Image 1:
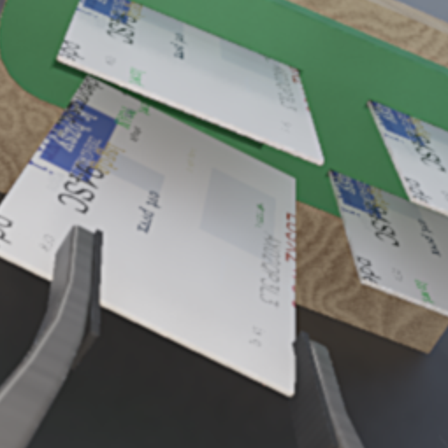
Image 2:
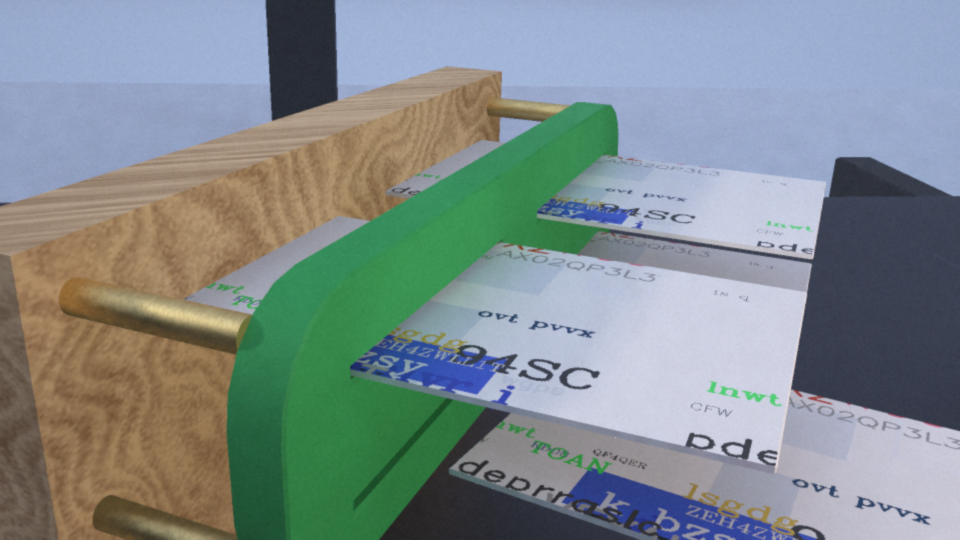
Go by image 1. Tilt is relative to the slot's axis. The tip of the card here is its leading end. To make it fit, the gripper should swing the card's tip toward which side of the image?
Left
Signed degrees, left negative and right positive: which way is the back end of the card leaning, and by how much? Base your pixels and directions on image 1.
-5.7°
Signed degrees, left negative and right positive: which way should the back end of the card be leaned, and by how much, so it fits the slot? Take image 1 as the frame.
+5.7°
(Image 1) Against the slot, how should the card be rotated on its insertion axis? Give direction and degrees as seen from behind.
Anticlockwise 2.9°
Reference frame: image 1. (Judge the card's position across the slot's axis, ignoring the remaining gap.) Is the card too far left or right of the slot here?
right
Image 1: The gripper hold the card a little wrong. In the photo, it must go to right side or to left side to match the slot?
Left side
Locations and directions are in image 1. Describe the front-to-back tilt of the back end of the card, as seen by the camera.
Leaning toward the camera
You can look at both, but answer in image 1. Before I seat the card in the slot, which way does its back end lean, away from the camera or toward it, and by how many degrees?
Toward the camera, by 2.0 degrees.
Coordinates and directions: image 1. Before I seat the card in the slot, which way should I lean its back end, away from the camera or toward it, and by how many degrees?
Away from the camera, by 2.0 degrees.
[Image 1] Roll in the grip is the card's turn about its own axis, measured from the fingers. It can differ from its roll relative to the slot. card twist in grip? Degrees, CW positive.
-5.6°
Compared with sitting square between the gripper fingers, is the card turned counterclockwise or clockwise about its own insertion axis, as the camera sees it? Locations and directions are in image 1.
Counterclockwise
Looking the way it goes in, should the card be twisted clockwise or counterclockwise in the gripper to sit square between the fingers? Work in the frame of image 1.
It should be twisted clockwise in the gripper.
